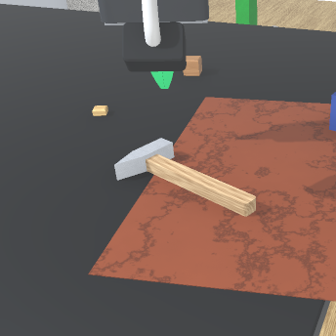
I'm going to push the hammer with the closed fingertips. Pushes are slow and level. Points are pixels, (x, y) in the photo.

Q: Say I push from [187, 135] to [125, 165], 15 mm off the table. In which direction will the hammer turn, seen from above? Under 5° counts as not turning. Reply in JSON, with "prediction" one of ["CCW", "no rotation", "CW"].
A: {"prediction": "CCW"}
